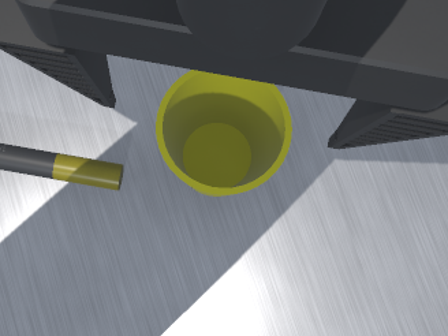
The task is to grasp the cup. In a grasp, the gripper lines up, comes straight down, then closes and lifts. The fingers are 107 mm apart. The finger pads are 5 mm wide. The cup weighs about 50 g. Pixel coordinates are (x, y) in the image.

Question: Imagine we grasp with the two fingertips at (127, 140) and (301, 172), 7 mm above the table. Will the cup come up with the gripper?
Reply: Yes.
